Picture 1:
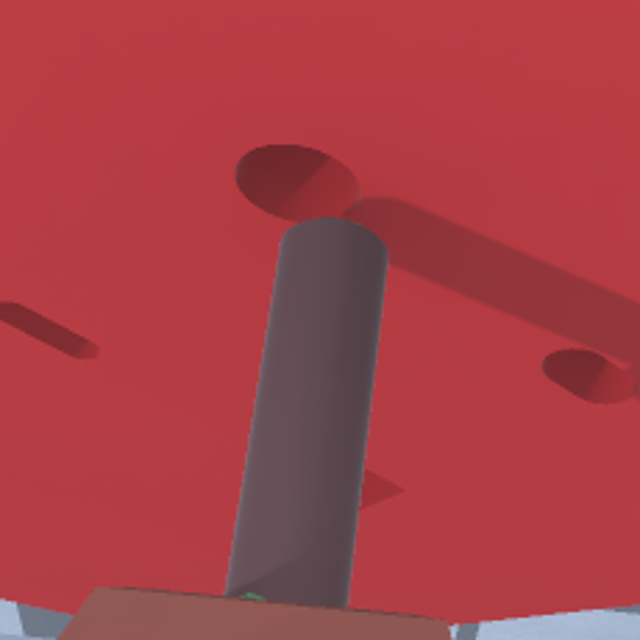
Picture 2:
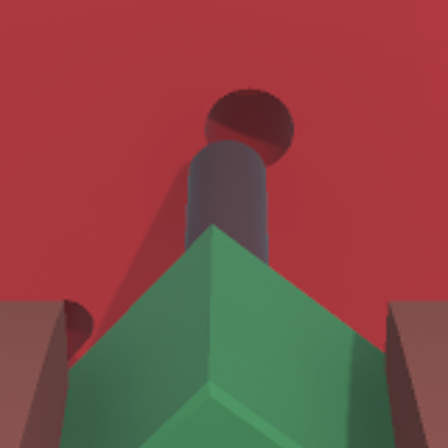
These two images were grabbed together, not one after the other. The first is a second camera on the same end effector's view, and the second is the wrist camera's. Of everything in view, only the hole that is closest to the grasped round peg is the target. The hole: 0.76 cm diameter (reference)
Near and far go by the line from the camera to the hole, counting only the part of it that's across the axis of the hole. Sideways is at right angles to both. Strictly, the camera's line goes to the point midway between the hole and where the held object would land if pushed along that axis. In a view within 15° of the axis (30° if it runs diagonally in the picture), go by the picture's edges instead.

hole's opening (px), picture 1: [298, 184]
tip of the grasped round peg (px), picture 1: [335, 245]
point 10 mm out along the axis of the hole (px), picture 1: [270, 316]
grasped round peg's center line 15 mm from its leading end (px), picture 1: [306, 453]
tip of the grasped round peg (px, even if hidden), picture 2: [227, 172]
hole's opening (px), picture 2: [249, 130]
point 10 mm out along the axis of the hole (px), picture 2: [250, 180]
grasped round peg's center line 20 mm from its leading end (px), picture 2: [226, 296]
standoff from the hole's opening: 2.9 mm
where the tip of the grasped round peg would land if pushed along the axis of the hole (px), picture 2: [227, 158]
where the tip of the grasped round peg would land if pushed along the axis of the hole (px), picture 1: [342, 209]
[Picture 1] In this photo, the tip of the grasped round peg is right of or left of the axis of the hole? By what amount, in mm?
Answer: 2.9 mm right
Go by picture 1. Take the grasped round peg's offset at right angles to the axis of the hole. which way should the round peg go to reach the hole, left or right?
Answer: left
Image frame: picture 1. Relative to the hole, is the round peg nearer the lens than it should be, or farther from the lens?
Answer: Farther
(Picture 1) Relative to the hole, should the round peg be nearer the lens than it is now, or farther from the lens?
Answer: Nearer
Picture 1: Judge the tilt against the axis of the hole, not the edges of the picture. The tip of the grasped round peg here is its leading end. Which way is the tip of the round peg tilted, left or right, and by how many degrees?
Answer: Left, 2 degrees
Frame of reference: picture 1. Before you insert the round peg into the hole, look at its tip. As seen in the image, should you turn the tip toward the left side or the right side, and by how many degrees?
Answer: The right side, 2 degrees
